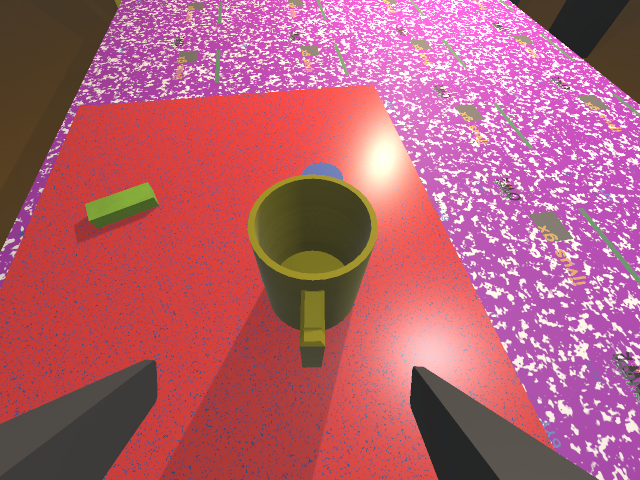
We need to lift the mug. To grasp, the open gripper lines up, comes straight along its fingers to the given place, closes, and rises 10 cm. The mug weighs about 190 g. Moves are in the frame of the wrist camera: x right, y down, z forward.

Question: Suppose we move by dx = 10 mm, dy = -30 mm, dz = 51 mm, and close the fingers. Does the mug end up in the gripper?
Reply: Yes.
